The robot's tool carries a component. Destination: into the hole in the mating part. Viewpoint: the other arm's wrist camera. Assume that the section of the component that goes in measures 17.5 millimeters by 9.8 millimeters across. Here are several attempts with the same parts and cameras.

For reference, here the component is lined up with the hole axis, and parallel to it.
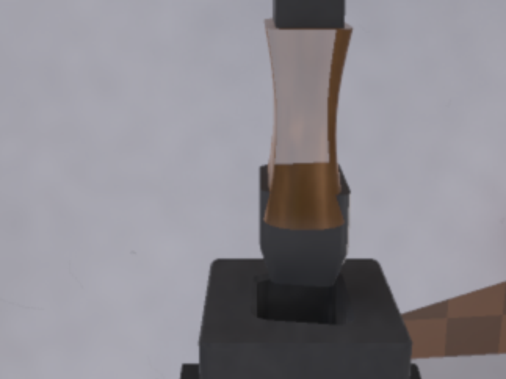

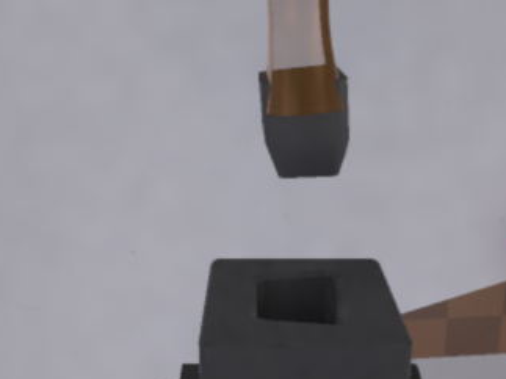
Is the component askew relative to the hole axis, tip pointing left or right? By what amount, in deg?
right, 5°
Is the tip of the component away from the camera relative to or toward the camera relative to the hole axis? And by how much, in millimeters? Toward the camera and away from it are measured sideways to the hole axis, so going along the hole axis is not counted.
away, 8.4 mm
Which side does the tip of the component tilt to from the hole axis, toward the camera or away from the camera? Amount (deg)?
0°
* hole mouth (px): (299, 295)
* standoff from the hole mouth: 13.7 mm

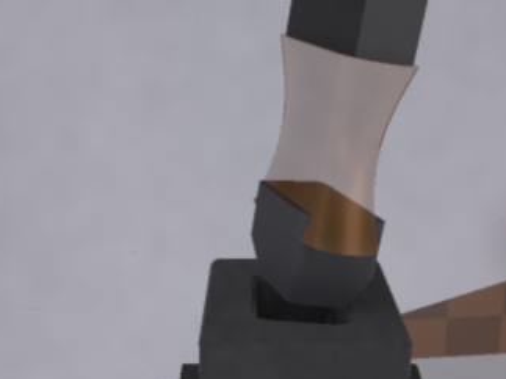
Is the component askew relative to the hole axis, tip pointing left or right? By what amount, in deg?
left, 9°
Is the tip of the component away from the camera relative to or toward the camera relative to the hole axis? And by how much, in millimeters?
toward, 0.1 mm
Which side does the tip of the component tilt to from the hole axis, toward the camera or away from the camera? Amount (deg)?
toward, 1°
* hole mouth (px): (299, 295)
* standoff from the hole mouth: 1.0 mm

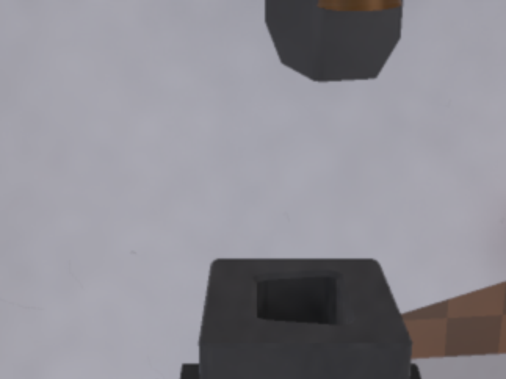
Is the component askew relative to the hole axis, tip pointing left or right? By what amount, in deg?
0°
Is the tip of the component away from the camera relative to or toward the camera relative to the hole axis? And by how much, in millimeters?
away, 3.6 mm
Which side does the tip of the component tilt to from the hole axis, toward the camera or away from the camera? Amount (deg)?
away, 8°
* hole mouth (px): (299, 295)
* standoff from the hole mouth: 25.8 mm

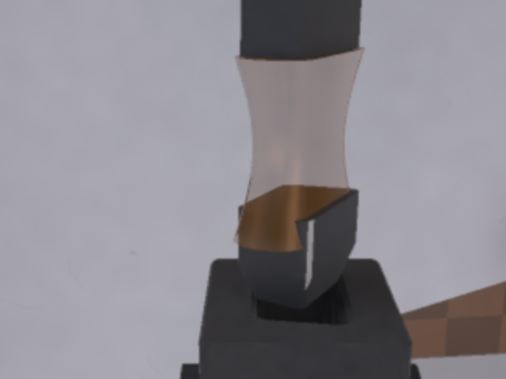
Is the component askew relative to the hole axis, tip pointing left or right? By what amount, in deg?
left, 1°
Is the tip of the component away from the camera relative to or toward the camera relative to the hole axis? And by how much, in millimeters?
away, 1.6 mm
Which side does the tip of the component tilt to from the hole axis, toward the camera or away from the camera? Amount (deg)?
0°
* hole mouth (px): (299, 295)
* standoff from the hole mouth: 0.2 mm

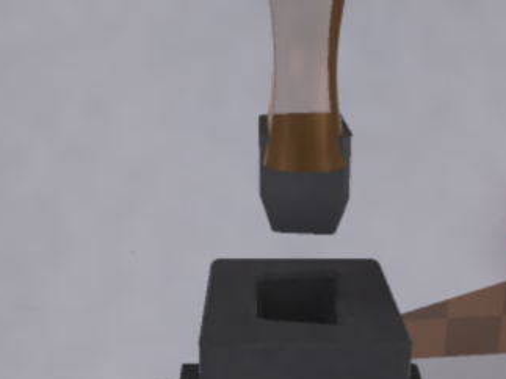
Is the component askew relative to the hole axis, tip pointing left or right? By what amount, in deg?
0°
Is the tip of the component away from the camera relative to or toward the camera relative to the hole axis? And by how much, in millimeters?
toward, 0.2 mm
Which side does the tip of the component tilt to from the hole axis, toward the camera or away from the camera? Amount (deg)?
0°
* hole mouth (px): (299, 295)
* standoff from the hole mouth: 9.3 mm

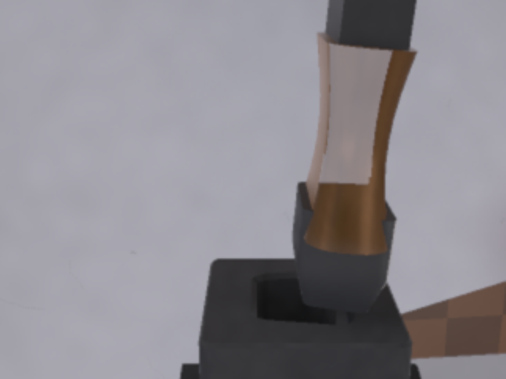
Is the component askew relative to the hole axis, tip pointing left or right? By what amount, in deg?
left, 5°
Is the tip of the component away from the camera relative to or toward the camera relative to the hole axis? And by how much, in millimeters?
toward, 4.0 mm
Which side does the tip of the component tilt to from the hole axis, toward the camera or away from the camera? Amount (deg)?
toward, 1°
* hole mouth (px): (299, 295)
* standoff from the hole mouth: 1.9 mm
